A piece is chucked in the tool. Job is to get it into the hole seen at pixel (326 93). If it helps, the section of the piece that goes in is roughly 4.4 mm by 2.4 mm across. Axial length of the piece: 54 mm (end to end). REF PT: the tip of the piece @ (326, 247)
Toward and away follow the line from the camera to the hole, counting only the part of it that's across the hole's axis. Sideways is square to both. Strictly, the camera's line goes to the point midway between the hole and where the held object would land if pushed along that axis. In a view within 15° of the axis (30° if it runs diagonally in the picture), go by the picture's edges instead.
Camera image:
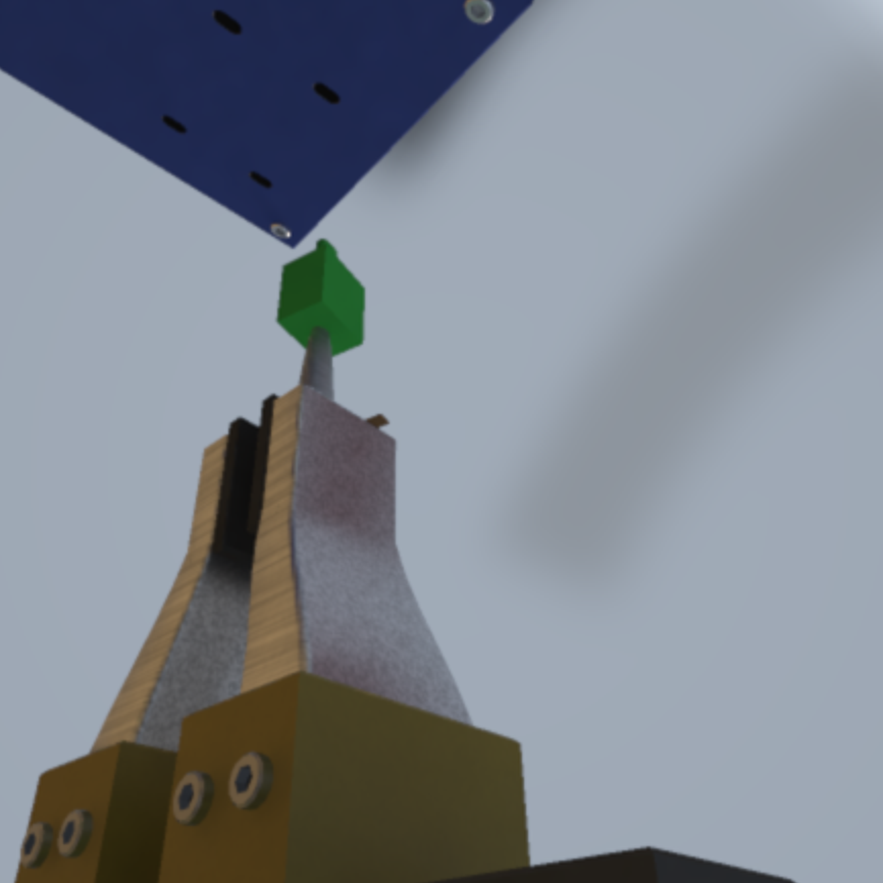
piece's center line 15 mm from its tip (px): (322, 312)
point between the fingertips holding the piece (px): (300, 433)
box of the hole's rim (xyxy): [313, 83, 339, 103]
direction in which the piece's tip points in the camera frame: [-0.03, -0.83, 0.56]
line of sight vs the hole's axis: 48°
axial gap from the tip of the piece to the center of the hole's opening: 28.3 mm
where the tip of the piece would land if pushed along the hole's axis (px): (377, 124)

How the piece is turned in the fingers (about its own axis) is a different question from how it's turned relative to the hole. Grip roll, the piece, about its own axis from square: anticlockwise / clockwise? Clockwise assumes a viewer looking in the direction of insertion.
clockwise

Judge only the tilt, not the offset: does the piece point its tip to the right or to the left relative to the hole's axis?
left

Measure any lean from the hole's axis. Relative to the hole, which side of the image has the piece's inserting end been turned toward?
Left

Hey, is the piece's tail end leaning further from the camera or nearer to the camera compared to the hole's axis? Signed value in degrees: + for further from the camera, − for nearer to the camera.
-17

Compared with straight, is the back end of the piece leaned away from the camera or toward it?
Toward the camera

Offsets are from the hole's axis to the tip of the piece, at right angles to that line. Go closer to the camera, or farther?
Closer.

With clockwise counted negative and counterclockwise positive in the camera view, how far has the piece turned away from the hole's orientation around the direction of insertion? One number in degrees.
-25°

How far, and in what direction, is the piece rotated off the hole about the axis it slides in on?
25 degrees clockwise
